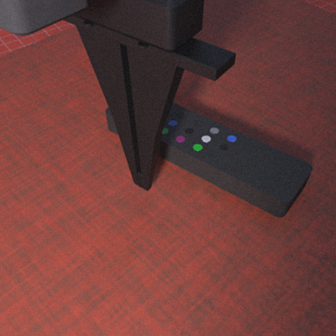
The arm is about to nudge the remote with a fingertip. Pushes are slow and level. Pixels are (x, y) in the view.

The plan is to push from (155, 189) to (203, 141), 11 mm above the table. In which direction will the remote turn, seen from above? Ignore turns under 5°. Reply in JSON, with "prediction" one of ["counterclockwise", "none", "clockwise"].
{"prediction": "none"}
